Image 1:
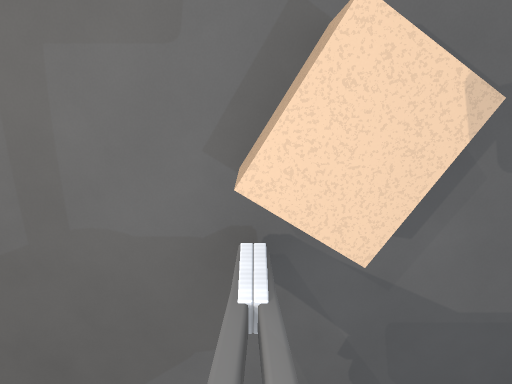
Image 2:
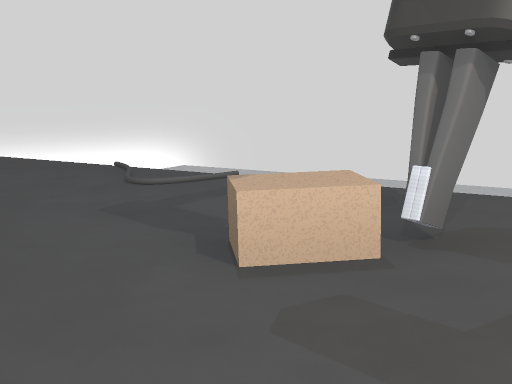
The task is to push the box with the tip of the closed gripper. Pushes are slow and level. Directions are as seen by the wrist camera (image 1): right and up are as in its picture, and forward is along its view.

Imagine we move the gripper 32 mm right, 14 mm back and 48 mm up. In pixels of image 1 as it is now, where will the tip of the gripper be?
(327, 155)

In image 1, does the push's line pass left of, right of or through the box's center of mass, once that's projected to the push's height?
Through it

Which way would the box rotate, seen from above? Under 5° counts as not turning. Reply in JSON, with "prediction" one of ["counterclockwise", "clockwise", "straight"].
{"prediction": "straight"}
